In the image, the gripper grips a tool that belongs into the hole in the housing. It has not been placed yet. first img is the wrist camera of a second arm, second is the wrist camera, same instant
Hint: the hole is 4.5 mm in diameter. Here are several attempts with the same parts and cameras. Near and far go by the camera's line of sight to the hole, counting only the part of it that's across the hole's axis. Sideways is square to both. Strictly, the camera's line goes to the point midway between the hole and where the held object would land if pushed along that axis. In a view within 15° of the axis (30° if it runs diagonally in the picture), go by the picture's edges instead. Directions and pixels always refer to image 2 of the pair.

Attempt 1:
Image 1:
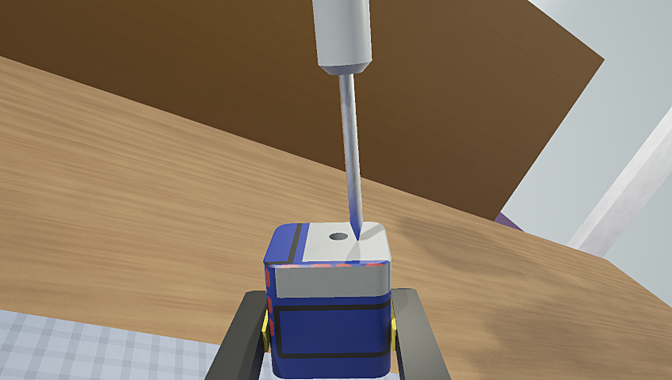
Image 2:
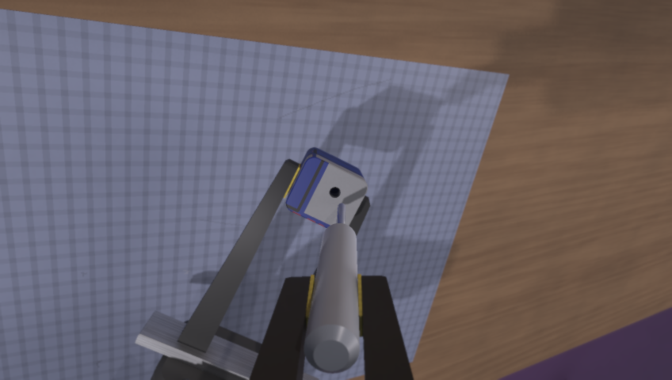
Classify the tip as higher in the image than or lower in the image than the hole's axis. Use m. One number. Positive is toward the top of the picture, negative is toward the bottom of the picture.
-0.0045
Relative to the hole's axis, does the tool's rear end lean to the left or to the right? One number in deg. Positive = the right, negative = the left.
-4
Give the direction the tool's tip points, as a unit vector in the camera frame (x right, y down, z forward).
[0.03, -0.26, 0.97]

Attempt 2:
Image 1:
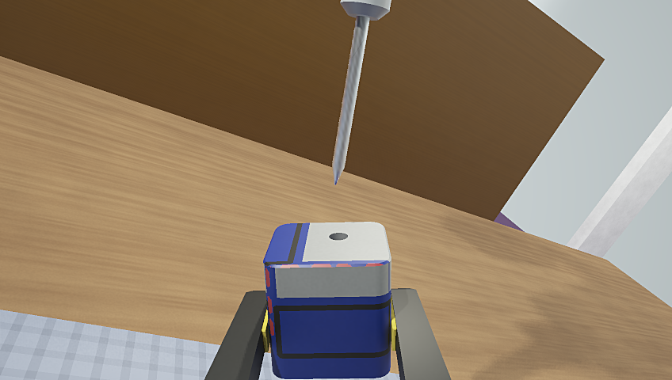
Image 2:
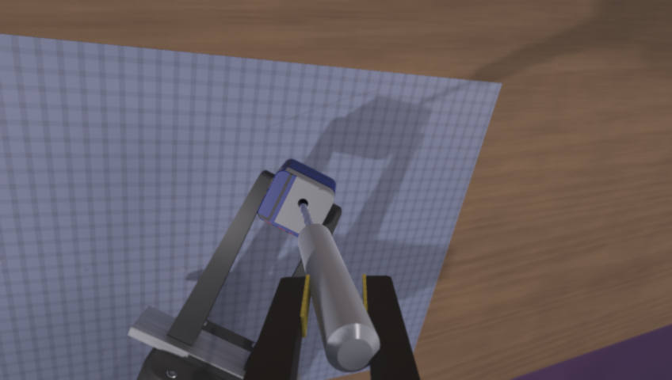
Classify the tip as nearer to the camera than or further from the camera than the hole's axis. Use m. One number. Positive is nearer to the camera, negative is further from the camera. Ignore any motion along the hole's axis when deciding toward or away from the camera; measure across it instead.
+0.0033
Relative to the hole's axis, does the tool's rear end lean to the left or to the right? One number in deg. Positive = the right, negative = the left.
+11
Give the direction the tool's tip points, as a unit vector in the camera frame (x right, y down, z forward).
[-0.17, -0.25, 0.95]

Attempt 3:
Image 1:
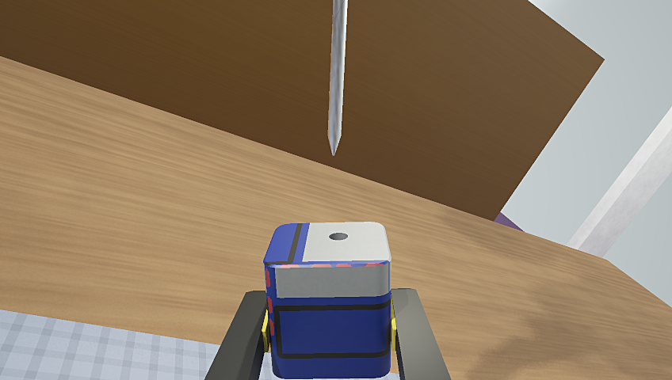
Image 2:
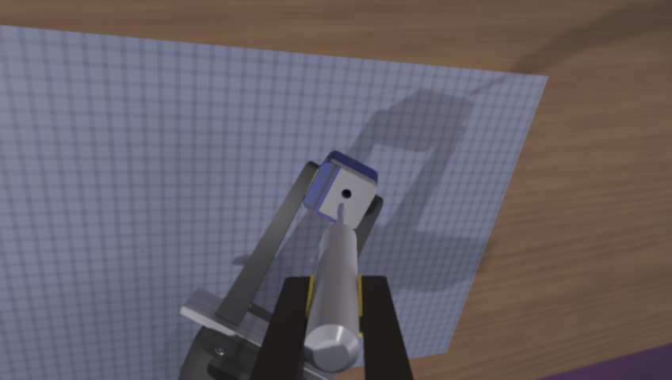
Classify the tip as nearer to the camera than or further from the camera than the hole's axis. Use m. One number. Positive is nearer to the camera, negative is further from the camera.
+0.0013
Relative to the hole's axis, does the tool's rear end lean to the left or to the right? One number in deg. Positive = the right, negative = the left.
+5
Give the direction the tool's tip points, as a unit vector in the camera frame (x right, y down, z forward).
[0.03, -0.26, 0.97]

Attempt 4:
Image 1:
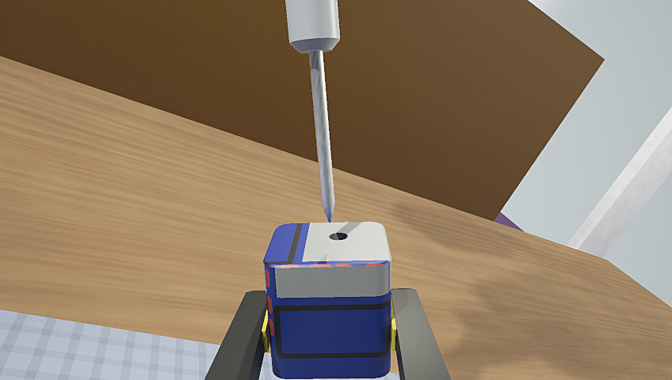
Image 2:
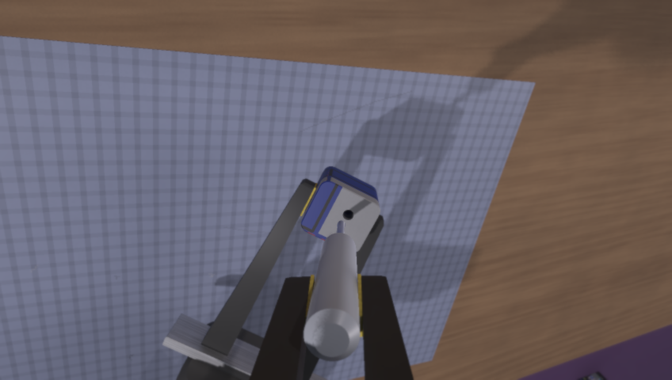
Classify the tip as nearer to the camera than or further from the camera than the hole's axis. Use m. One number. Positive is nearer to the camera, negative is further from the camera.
-0.0015
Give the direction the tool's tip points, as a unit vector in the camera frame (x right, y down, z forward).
[0.03, -0.15, 0.99]

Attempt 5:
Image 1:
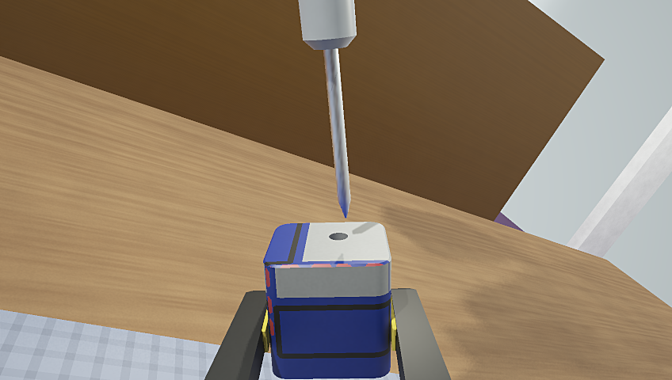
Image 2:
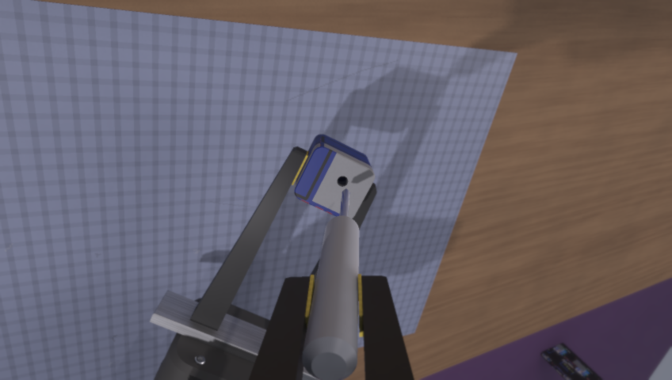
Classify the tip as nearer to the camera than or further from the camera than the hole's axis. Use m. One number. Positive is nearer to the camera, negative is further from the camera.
-0.0019
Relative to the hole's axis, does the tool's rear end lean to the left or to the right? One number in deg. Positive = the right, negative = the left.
-5
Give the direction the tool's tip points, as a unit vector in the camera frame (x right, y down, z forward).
[0.05, -0.34, 0.94]

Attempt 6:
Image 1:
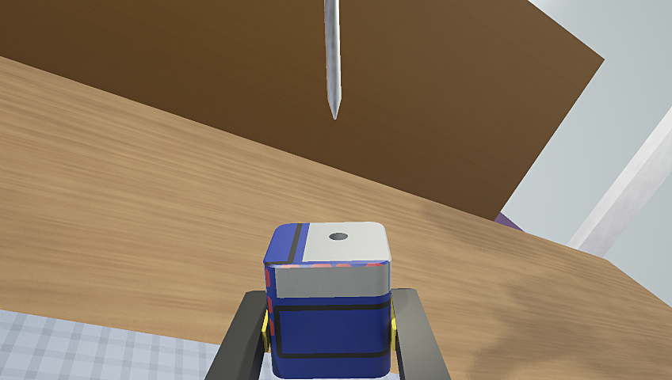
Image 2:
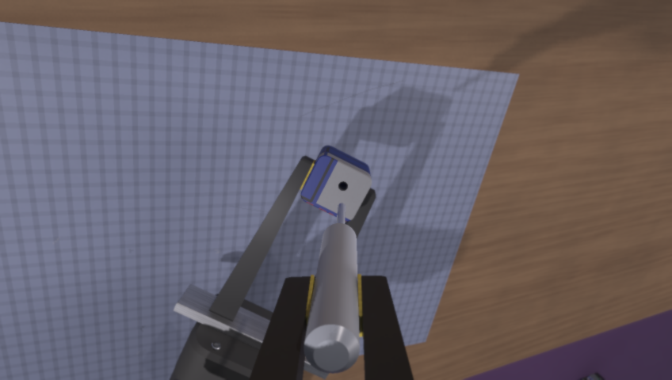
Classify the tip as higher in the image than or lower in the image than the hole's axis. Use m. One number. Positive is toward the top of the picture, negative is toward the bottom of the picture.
0.0000
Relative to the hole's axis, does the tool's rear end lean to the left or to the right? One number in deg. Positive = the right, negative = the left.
0
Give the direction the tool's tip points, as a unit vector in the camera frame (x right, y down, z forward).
[0.03, -0.26, 0.97]
